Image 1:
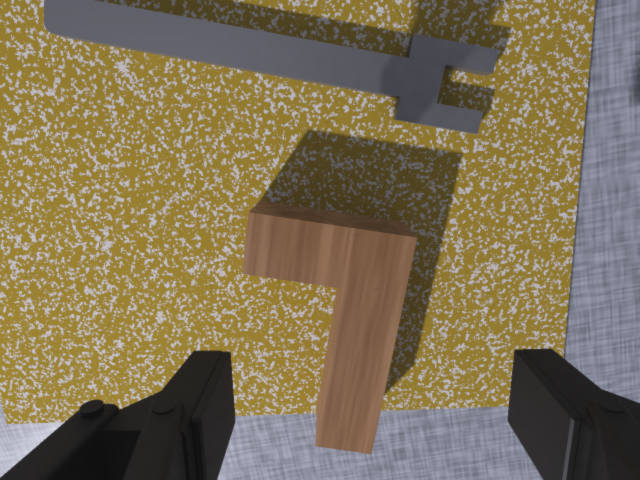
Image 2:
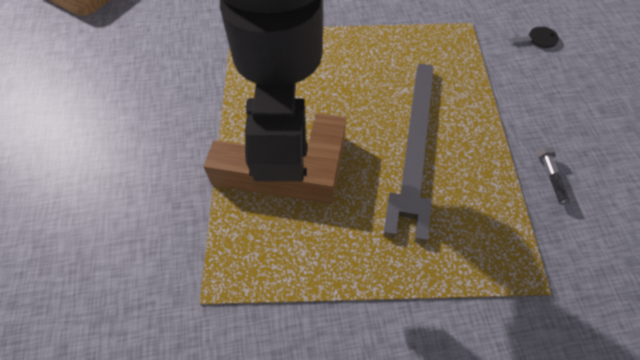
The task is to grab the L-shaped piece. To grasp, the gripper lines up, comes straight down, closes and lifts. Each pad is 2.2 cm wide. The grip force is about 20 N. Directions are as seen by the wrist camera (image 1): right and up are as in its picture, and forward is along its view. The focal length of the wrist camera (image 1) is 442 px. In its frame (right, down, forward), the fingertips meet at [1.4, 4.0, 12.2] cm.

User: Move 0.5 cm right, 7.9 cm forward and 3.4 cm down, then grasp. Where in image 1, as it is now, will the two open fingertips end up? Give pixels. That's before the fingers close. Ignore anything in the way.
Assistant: [278, 404] and [445, 403]

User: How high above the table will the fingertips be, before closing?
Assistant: 1.2 cm

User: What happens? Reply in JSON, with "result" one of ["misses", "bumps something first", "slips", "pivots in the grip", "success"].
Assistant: {"result": "success"}

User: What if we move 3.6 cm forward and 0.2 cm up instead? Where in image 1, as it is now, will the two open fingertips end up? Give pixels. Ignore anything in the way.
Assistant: [253, 348] and [466, 346]

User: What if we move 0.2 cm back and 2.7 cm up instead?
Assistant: [232, 288] and [513, 286]

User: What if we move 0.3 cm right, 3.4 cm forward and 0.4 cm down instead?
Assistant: [261, 367] and [478, 366]

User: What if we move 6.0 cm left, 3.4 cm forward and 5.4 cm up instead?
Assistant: [83, 203] and [297, 200]
